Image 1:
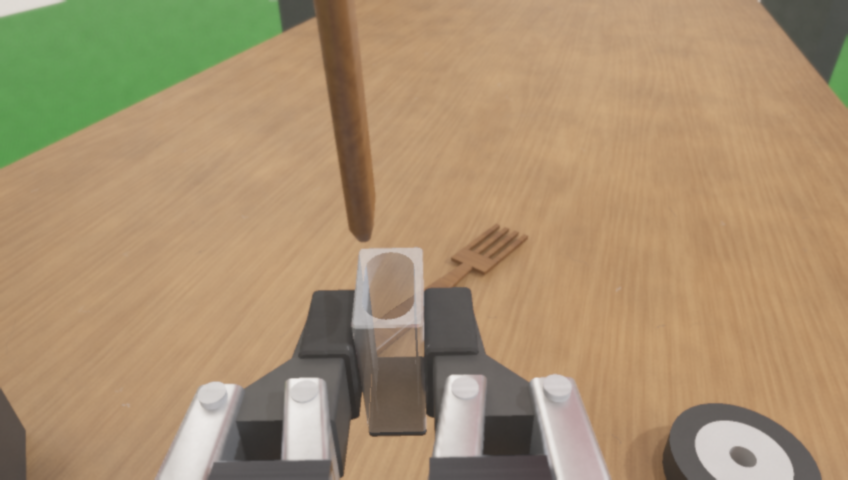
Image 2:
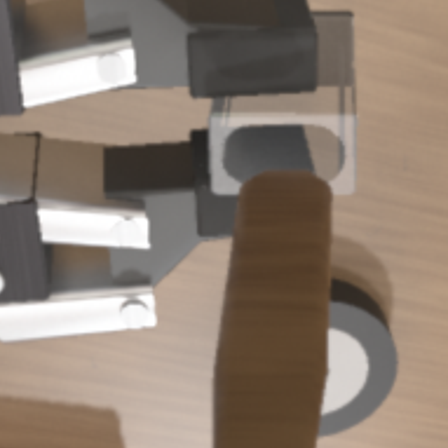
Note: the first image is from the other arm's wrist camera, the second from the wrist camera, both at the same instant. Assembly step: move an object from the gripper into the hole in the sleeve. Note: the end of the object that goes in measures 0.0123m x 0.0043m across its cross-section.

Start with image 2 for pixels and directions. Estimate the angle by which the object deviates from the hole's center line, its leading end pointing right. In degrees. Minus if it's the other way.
1

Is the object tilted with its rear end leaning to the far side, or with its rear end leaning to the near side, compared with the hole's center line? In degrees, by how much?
0 degrees

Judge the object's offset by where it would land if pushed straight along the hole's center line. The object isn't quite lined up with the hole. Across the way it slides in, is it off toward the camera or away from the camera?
toward

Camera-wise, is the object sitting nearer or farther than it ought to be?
nearer

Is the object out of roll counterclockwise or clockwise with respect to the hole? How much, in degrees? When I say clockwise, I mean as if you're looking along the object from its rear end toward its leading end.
0 degrees

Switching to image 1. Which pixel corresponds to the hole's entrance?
[389, 283]

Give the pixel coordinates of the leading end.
[364, 228]

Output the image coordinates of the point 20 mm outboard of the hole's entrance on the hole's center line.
[382, 201]

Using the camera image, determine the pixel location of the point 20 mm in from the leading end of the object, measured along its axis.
[352, 131]

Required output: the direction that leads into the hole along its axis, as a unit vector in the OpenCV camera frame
[0.02, 0.74, 0.67]

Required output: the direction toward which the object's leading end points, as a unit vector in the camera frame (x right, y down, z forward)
[0.03, 0.73, 0.68]

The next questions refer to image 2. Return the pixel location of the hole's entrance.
[282, 155]

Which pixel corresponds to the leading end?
[286, 178]

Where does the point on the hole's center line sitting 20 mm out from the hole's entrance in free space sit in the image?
[278, 227]

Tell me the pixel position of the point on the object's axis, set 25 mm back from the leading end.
[278, 279]

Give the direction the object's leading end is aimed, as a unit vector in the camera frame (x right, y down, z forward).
[0.04, -0.58, 0.81]

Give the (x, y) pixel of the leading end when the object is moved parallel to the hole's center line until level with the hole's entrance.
[289, 133]

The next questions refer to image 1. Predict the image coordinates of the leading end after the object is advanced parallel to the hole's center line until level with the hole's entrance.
[370, 280]
